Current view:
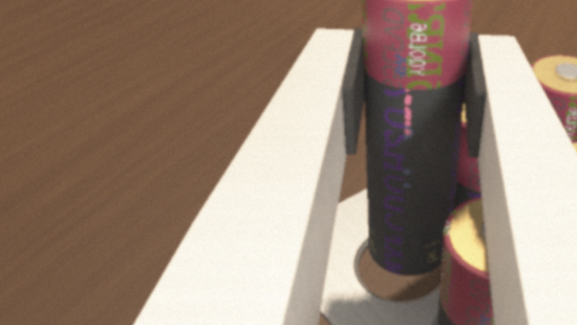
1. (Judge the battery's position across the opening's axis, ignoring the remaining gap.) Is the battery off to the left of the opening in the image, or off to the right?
It's off to the right.
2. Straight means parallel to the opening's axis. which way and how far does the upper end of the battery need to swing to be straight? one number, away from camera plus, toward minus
-2°
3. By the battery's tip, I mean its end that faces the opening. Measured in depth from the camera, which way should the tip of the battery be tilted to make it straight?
Away from the camera
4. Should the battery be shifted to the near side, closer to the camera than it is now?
Yes
